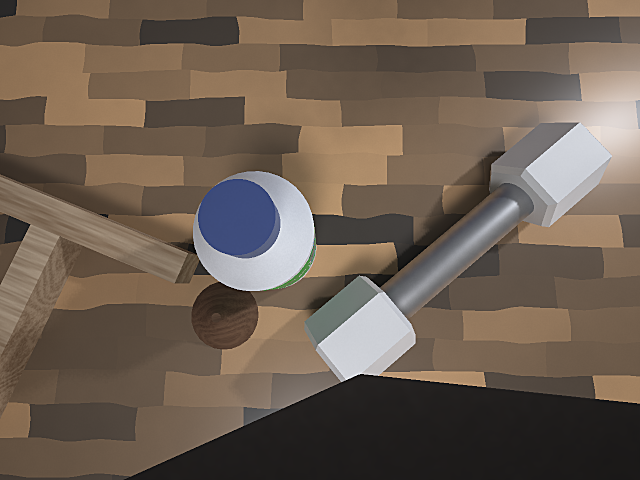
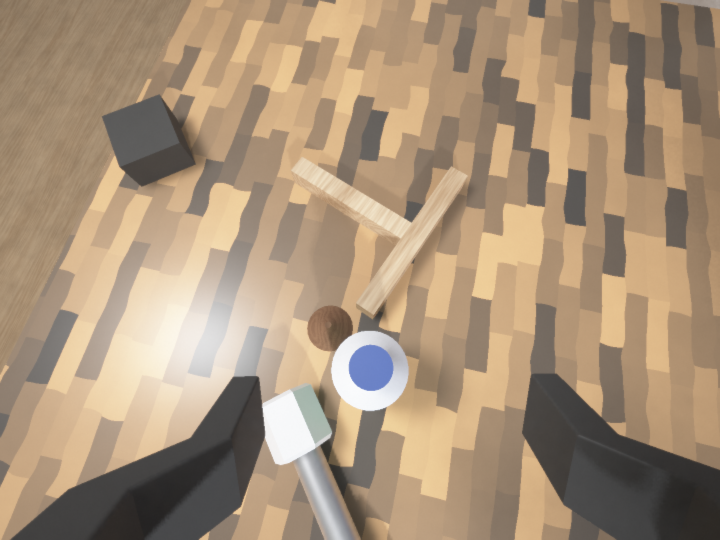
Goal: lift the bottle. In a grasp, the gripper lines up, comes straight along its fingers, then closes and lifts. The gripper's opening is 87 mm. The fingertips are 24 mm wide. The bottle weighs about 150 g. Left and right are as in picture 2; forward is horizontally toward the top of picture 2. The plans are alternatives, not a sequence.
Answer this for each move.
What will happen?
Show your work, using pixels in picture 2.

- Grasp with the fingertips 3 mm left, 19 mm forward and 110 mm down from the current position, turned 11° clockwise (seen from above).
Open fingertips: (307, 350) and (442, 376)
Their height above the table: 104 mm
Way in: clear.
The fingers overlap it by 13 mm from their tips.
Width at the pads: 27 mm
Once gripped, the pads press on it head-on.
Weight: about 150 g
Center of mass: (369, 370)
The pads can hold that.
Answer: It's held firmly, and lifts cleanly.

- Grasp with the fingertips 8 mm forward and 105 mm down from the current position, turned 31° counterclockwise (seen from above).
Open fingertips: (318, 421) and (438, 344)
Their height above the table: 109 mm
Way in: clear.
The fingers overlap it by 2 mm from their tips.
They meet a corner or a slope.
That's too steep for friction to hold.
Answer: It slips out as the fingers close.

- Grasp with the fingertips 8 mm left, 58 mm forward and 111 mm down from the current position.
Open fingertips: (301, 303) and (431, 302)
Their height above the table: 104 mm
Way in: clear.
Between the pads: nothing. They close 8 mm to the side of it.
Answer: The fingers miss it, and close on air.

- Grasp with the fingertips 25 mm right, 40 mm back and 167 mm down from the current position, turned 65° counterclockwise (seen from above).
Open fingertips: (387, 512) and (431, 393)
Their height above the table: 47 mm
Way in: clear.
Between the pads: nothing. They close 17 mm to the side of it.
Answer: The fingers miss it, and close on air.
